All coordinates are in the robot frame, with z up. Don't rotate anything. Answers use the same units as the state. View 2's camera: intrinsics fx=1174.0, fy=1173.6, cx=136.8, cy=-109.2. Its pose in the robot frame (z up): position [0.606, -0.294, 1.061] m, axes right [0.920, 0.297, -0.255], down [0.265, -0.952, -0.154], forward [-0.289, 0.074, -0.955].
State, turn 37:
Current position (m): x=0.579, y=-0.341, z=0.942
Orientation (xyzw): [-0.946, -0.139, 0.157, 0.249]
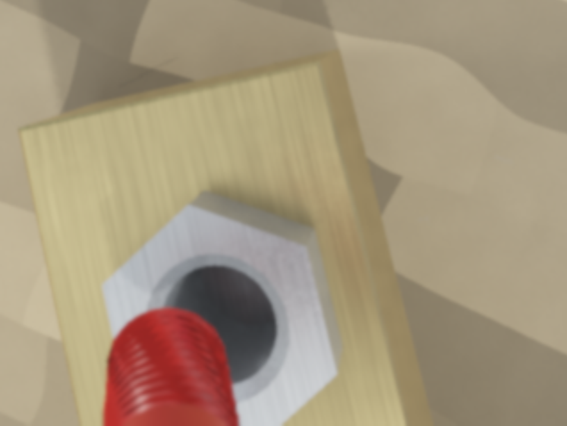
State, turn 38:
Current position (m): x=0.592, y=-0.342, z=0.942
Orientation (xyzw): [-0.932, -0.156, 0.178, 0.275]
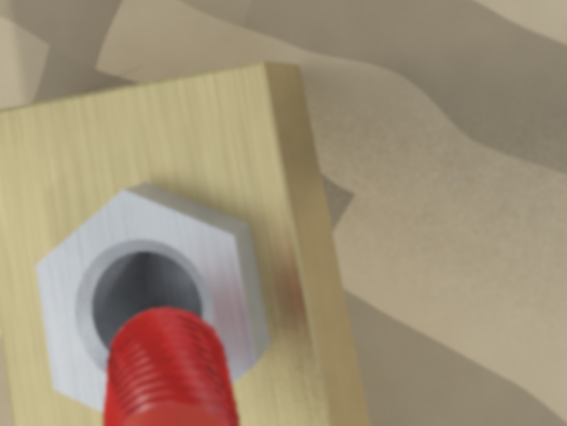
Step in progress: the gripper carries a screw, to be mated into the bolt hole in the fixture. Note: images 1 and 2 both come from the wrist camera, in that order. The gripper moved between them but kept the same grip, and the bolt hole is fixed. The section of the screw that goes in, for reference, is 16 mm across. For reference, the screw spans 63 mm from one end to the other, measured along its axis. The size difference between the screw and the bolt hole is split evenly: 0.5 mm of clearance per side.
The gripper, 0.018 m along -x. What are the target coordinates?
x=0.574, y=-0.342, z=0.942

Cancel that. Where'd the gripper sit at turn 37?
x=0.579, y=-0.341, z=0.942

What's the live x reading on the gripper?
0.592
